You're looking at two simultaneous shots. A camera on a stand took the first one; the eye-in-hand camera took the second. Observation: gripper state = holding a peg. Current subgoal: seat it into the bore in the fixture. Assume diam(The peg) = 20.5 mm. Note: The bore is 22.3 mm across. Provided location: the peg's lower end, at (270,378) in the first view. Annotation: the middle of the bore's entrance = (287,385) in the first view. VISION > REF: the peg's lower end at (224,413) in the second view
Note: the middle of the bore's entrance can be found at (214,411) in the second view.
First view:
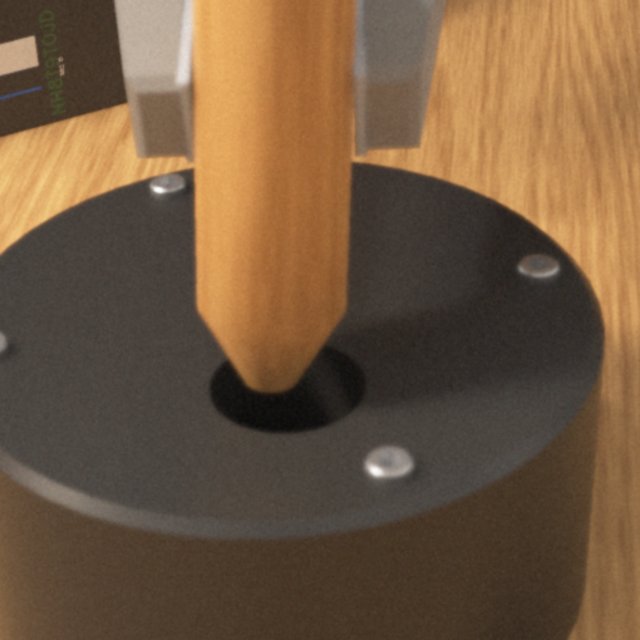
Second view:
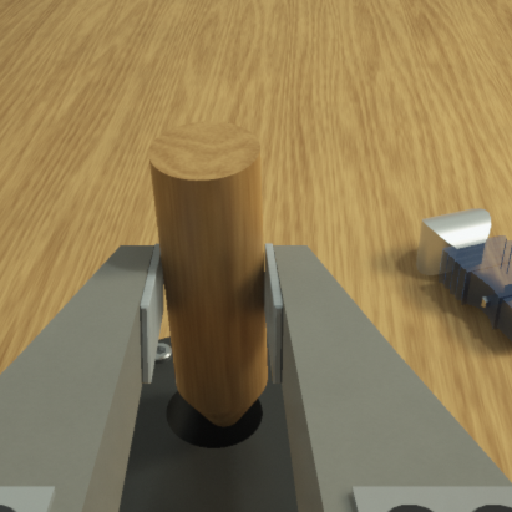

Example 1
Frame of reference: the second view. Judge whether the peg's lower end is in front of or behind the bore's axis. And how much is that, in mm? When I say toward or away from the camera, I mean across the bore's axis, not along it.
1.2 mm in front
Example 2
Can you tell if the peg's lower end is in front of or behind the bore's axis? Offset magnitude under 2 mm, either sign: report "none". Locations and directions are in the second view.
none
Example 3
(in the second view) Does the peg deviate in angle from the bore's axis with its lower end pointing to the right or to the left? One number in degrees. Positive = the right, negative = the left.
3
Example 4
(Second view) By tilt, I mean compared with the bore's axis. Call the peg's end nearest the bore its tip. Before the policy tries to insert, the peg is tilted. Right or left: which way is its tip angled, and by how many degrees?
Right, 3 degrees
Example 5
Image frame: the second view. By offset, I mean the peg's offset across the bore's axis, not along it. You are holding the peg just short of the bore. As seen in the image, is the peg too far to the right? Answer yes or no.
Yes
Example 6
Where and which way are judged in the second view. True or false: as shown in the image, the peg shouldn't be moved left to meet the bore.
False
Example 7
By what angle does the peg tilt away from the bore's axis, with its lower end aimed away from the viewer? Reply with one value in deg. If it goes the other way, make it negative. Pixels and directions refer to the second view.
4
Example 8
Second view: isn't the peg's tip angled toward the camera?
no
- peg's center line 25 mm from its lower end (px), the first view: (272,220)
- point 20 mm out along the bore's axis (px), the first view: (281,266)
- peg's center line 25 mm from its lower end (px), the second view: (218,334)
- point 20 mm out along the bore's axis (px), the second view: (213,344)
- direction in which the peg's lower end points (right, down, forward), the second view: [0.05, 0.83, 0.55]
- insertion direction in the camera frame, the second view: [0.00, 0.88, 0.48]
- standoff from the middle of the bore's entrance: 0.5 mm
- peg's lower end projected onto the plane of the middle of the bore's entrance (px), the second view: (224,415)
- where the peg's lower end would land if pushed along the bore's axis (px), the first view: (271,381)
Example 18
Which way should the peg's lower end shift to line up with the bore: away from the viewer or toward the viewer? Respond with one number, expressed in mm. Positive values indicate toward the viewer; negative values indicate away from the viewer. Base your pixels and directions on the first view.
1.3
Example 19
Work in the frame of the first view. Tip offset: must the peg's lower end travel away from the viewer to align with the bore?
no
